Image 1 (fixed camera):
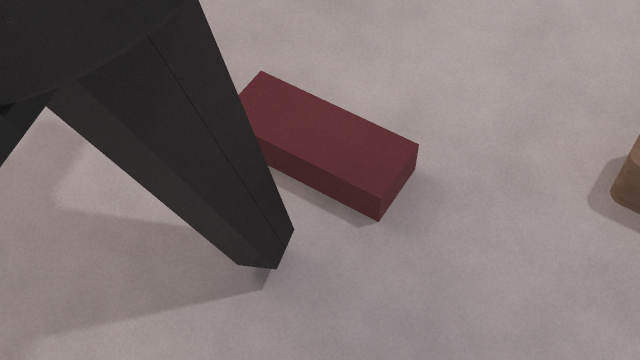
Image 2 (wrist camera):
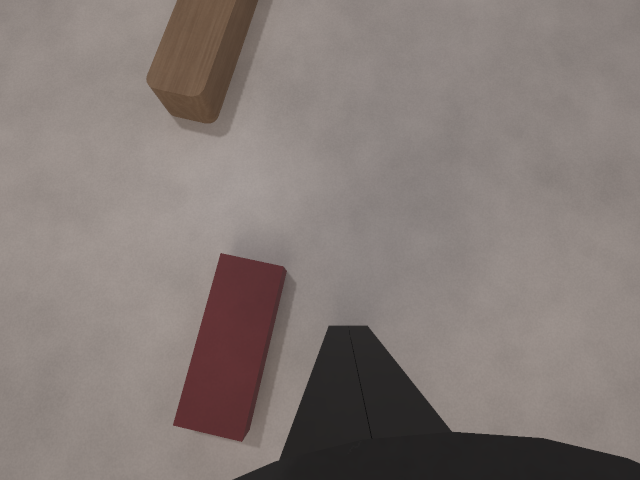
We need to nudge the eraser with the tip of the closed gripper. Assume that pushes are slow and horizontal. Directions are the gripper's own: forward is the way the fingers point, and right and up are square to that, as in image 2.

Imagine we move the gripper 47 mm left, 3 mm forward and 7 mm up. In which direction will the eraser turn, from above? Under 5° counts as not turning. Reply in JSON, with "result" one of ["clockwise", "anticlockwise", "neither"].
{"result": "anticlockwise"}

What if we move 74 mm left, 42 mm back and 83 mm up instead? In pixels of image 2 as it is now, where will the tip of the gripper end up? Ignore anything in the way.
(28, 72)

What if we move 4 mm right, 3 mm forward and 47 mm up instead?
(359, 214)
